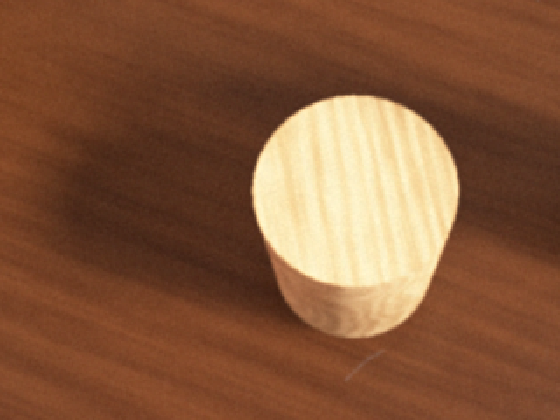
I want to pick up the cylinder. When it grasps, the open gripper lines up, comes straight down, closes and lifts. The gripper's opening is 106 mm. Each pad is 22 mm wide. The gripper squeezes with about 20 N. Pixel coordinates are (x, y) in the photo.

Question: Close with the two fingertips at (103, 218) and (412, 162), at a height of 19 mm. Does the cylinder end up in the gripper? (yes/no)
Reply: no
